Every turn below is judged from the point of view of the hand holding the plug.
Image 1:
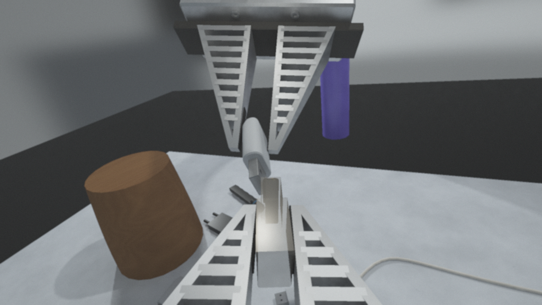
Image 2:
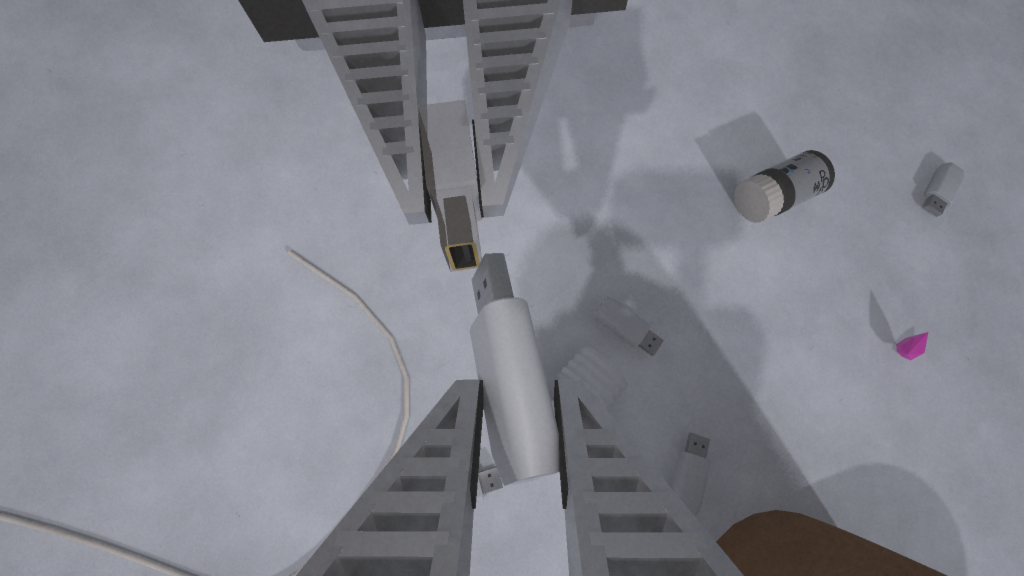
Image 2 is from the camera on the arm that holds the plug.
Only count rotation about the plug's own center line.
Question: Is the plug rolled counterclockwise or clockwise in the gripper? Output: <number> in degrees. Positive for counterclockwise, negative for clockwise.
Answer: -19.4
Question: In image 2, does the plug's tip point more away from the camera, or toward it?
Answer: Away
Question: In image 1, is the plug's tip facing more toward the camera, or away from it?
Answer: Toward
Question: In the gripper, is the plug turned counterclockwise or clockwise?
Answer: Clockwise
